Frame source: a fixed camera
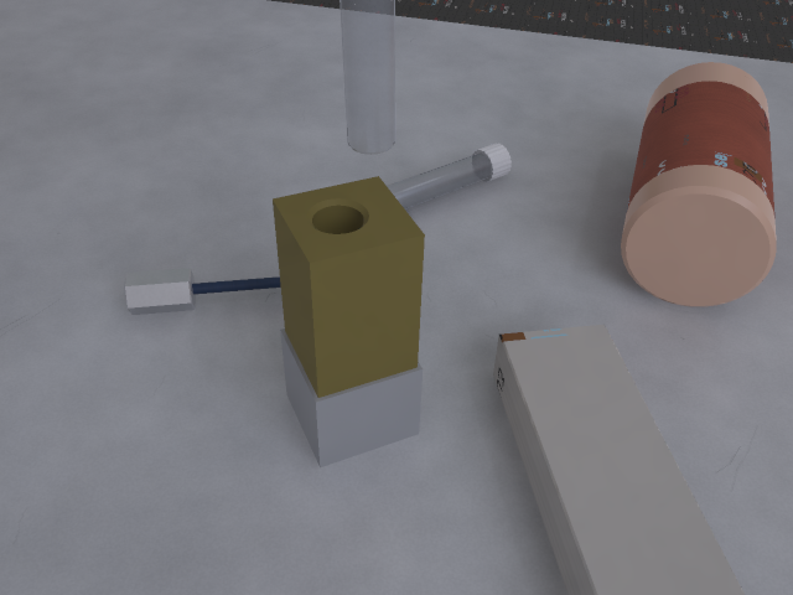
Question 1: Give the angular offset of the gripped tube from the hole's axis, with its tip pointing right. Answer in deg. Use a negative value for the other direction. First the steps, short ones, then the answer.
Tip at (371, 143)
30 mm back along its center line: (368, 26)
If it were straight, that would be at (371, 25)
The difference has a component of 3.3 px left
At about 4.43 px/mm, that's 3.3 / 4.43 = 0.7 mm
Its back end leans asin(0.7 / 30) = 1° that way, so its tip points right
Final answer: 1
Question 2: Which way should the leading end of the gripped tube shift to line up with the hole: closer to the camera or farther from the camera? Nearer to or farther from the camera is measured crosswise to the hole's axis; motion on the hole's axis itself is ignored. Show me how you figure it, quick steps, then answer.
Tip at (371, 143), hole at (338, 215)
Gap along the axis ≈ 18.9 mm
Pushed straight in, it lands at (371, 205)
Its miss has a component of 9.8 px farther from the camera
Scale that way ≈ 2.15 px/mm
Offset = 9.8 / 2.15 = 4.6 mm
Final answer: Closer
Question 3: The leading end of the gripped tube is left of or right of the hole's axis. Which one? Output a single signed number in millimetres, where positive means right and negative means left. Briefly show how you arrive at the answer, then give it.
Tip at (371, 143), hole at (338, 215)
Gap along the axis ≈ 18.9 mm
Pushed straight in, it lands at (371, 205)
Its miss has a component of 33.5 px right
Scale that way ≈ 3.8 px/mm
Offset = 33.5 / 3.8 = 8.8 mm
Final answer: 8.8
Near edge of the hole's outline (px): (337, 231)
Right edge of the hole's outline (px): (364, 215)
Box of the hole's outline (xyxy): [311, 201, 364, 231]
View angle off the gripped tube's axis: 60°
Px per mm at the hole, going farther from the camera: 2.2
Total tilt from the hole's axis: 2°
